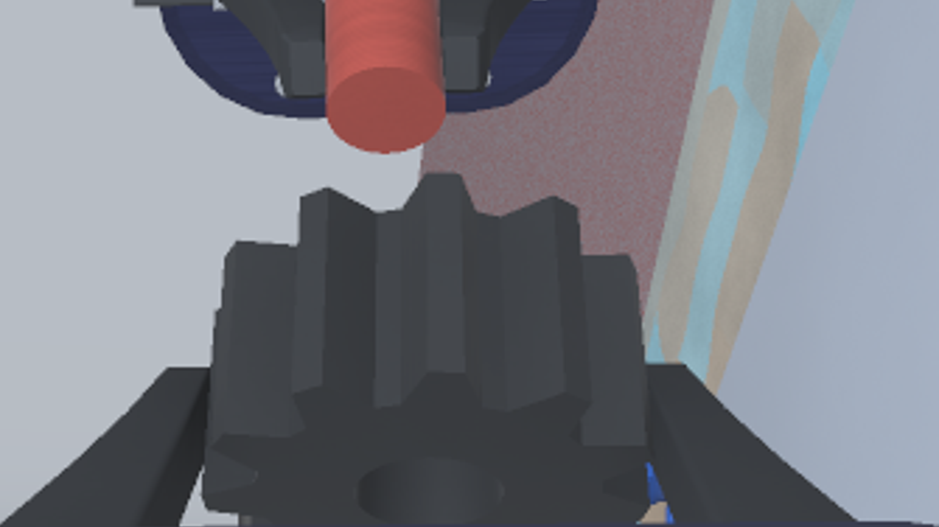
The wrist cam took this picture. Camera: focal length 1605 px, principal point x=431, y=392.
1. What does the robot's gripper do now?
Tilt the held cog's tail end 2° right and 4° toward the camera, pivoting on its leading end. Move the held cog 0.0034 m left and 0.0014 m away from the camera. Then push it straight on.
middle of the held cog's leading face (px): x=427, y=308
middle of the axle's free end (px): x=386, y=111
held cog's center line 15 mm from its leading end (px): x=428, y=434
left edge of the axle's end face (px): x=326, y=114
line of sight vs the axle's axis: 44°
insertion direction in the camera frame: [-0.05, -0.81, 0.58]
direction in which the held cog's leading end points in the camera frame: [-0.01, -0.85, 0.53]
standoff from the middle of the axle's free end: 0.0302 m
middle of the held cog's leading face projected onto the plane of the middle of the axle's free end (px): x=415, y=101
